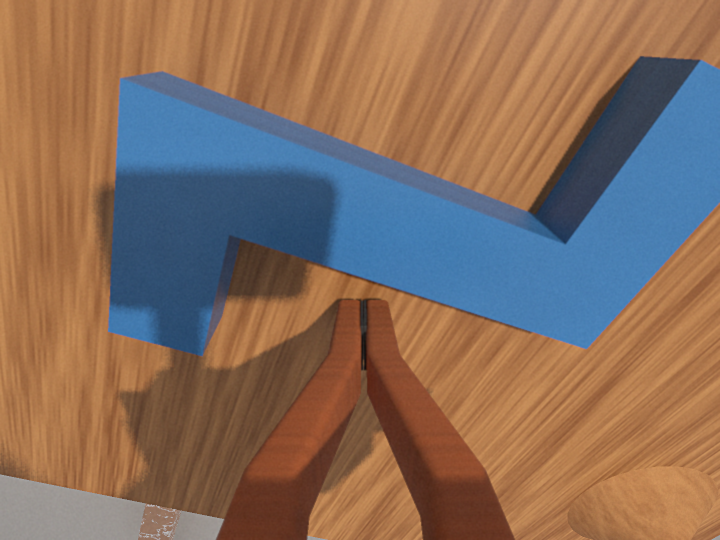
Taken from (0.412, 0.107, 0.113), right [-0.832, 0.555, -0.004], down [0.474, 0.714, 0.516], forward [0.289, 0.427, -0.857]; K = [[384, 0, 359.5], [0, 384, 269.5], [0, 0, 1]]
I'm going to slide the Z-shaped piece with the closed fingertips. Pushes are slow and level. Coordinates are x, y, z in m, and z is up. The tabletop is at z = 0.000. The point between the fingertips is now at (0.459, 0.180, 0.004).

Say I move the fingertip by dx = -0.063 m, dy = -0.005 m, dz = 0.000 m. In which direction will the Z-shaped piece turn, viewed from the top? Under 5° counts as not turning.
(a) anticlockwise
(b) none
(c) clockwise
a

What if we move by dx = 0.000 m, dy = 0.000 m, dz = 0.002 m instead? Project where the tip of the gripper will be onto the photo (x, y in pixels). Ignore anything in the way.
(363, 324)
